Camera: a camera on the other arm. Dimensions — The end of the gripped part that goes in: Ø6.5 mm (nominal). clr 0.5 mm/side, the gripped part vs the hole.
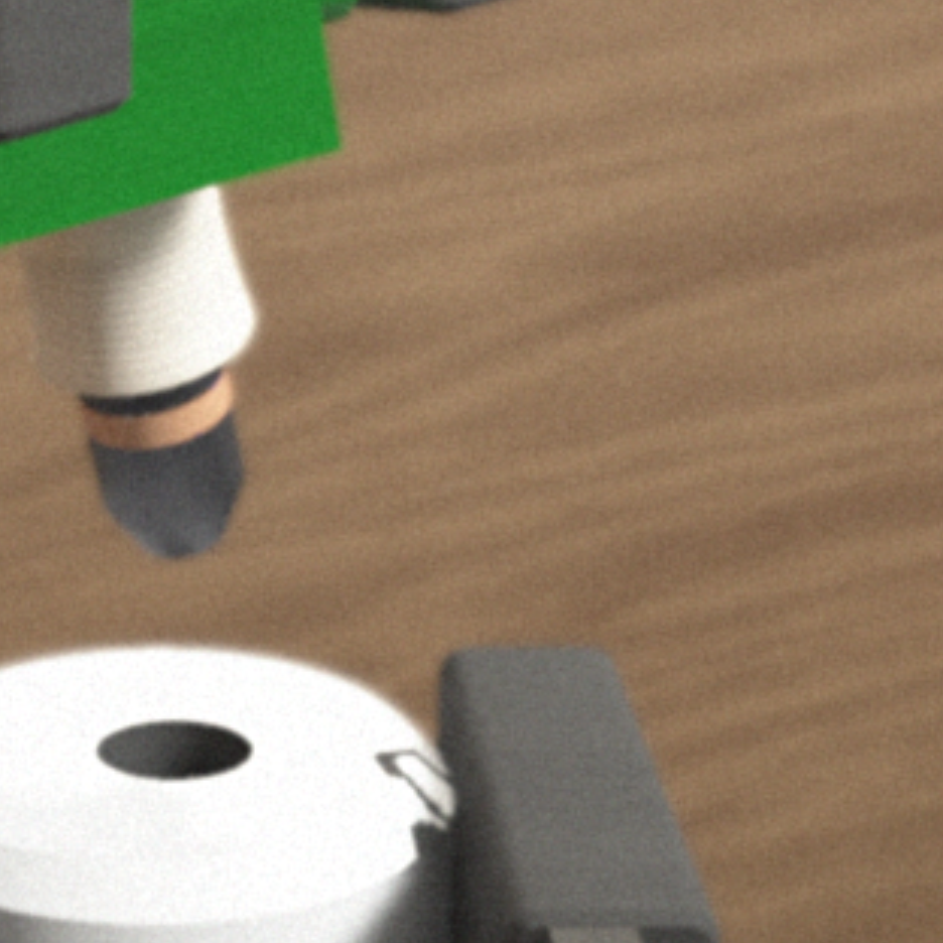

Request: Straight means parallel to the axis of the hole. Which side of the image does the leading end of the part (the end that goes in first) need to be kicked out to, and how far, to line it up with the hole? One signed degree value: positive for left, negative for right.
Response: 10°
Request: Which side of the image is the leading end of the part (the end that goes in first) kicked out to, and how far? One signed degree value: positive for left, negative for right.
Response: -10°
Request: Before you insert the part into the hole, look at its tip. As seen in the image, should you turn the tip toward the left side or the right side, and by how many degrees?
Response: The left side, 10 degrees
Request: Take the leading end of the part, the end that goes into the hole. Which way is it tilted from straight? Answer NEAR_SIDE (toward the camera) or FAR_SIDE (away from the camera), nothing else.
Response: FAR_SIDE
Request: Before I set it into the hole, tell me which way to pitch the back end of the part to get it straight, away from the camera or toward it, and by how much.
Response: Away from the camera by 15°
